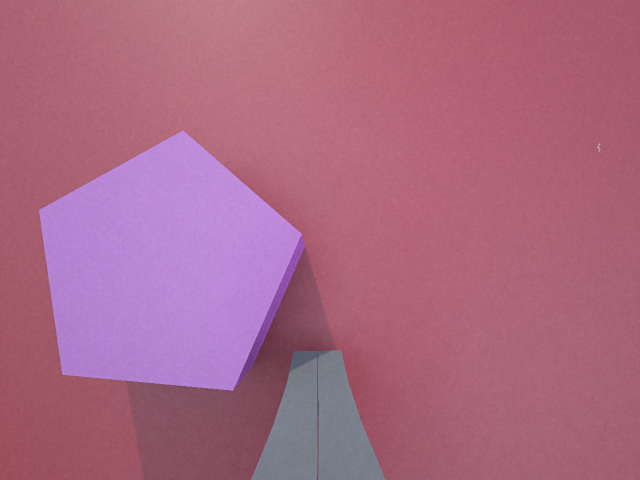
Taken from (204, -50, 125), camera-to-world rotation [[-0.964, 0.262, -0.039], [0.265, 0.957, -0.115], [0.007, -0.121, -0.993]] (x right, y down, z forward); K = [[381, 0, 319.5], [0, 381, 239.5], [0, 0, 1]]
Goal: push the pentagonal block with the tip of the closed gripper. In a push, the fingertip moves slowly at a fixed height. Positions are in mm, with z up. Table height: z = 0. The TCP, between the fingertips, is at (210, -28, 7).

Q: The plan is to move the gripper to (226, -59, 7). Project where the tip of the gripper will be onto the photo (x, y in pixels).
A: (240, 274)

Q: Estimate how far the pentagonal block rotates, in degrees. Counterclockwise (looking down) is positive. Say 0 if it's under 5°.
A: 11
